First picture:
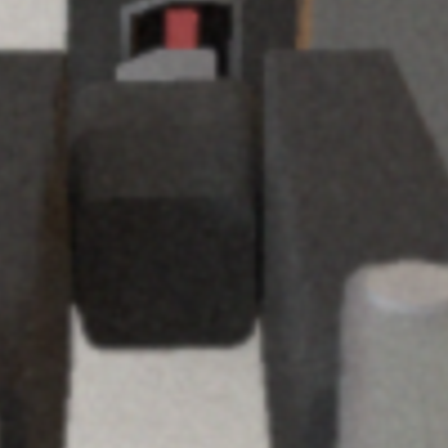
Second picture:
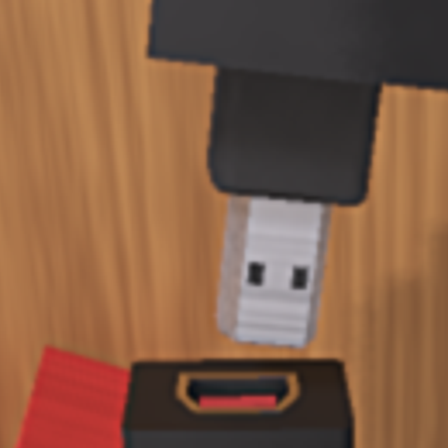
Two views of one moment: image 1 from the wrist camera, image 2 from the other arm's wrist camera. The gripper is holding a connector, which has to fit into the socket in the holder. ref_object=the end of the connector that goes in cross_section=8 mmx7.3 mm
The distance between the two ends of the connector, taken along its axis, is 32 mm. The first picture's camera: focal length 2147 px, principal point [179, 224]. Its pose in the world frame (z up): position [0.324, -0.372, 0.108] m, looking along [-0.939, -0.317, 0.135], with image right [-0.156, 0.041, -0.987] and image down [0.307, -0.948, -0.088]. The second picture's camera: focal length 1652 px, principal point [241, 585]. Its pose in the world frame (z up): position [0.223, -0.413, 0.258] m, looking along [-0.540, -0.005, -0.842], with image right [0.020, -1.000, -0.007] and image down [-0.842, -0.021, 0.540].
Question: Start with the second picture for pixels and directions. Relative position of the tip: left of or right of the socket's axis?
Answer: right
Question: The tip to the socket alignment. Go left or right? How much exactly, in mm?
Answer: 2.4 mm left
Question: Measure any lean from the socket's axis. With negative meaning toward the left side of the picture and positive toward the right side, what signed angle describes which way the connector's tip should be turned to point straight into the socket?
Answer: +7°
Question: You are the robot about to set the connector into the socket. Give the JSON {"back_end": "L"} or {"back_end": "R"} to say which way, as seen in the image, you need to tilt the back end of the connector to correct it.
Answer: {"back_end": "L"}
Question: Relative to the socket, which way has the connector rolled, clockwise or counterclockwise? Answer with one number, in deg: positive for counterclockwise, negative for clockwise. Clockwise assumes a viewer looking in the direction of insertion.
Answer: 3
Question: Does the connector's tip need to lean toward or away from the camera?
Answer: It needs to lean away from the camera.
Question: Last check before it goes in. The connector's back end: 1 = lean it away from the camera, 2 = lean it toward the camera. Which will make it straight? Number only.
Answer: 2
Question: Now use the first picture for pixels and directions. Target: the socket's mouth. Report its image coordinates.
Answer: [180, 54]
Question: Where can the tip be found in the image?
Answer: [166, 98]
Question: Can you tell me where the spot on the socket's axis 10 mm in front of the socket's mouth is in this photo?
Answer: [175, 82]
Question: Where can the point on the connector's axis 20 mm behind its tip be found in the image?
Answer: [167, 201]
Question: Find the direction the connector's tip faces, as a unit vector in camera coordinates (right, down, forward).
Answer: [-0.01, -0.40, 0.92]
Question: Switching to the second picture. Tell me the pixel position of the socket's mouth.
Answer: [237, 392]
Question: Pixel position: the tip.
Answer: [266, 334]
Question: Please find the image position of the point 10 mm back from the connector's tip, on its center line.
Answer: [280, 212]
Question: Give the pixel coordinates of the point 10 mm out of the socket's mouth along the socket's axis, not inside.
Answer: [236, 275]
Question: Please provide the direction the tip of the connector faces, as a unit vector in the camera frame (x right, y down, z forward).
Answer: [-0.11, 0.91, 0.39]
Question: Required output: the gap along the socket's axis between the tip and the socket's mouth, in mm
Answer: 5.3
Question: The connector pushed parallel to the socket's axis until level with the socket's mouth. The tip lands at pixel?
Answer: [266, 395]
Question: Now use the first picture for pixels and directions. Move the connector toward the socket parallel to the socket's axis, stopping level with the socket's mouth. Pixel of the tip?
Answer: [169, 83]
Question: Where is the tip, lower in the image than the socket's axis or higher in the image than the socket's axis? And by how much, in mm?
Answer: 2.3 mm lower
